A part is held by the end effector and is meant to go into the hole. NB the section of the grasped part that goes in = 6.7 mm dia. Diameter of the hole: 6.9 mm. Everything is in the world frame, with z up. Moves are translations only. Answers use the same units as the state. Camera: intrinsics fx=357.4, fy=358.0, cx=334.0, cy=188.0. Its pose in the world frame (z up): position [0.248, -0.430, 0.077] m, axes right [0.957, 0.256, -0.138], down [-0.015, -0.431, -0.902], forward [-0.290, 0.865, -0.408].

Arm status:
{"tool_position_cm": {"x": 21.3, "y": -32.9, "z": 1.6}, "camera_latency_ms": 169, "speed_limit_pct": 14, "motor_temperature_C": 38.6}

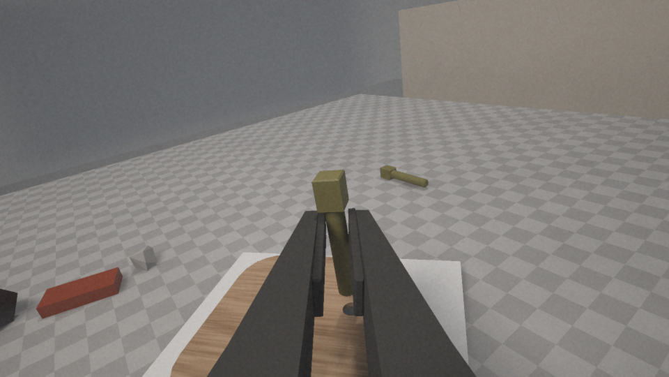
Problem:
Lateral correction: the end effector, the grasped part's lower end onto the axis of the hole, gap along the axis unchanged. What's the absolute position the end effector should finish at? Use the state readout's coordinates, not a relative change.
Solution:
{"x": 21.3, "y": -32.8, "z": 1.6}
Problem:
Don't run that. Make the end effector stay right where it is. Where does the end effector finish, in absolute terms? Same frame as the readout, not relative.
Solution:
{"x": 21.3, "y": -32.9, "z": 1.6}
